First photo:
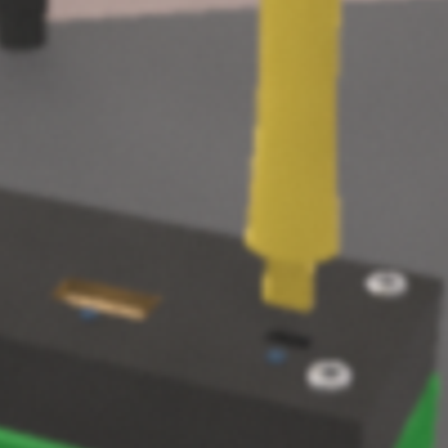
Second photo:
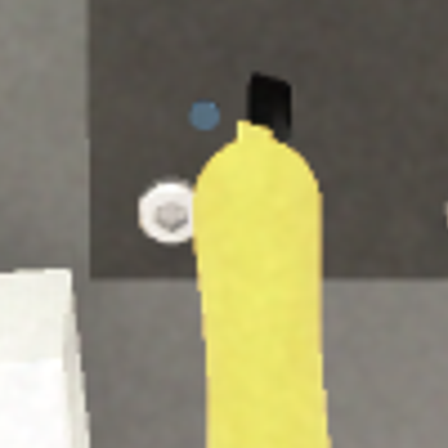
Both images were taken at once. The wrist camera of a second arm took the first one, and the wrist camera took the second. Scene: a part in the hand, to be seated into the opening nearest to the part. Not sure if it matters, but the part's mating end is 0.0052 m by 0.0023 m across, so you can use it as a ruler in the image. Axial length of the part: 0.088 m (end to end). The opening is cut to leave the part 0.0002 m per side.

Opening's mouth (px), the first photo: (289,338)
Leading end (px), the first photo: (290,301)
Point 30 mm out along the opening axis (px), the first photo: (298,89)
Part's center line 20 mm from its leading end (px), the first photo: (296,134)
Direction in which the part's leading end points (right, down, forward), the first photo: [-0.02, 0.87, 0.49]
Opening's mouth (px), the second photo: (269,113)
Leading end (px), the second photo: (253,156)
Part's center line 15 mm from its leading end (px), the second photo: (259,275)
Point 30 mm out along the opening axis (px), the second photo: (285,356)
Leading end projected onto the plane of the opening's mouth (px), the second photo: (251,117)
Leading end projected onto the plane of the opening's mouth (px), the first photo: (288,344)

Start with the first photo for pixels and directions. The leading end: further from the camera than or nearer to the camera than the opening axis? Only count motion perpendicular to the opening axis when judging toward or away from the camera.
Nearer

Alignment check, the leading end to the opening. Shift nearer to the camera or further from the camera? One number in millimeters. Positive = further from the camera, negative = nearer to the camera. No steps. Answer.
+1.2
